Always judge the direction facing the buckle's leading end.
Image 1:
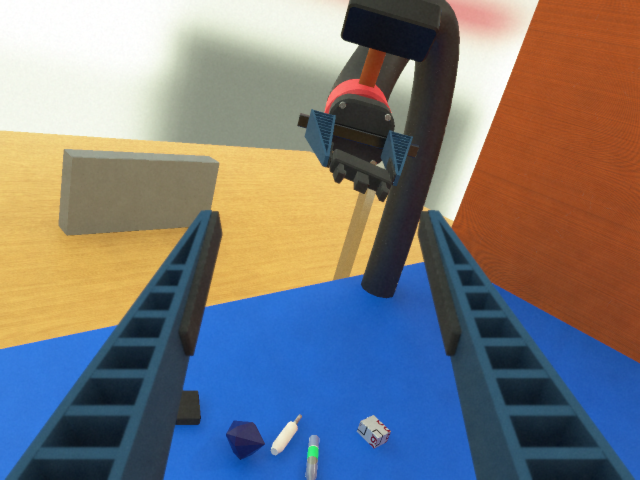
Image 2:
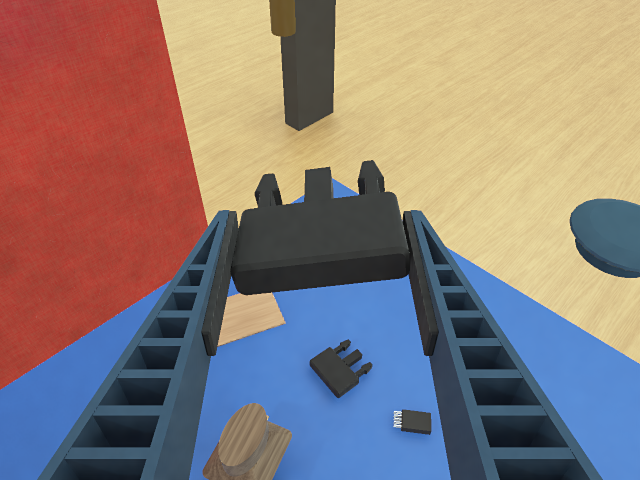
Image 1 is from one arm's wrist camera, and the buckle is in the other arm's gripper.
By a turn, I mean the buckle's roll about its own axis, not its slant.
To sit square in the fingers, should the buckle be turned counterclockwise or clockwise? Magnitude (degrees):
8.4° counterclockwise
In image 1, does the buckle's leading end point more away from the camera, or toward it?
Toward
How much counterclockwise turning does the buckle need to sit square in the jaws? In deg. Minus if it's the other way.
8.4
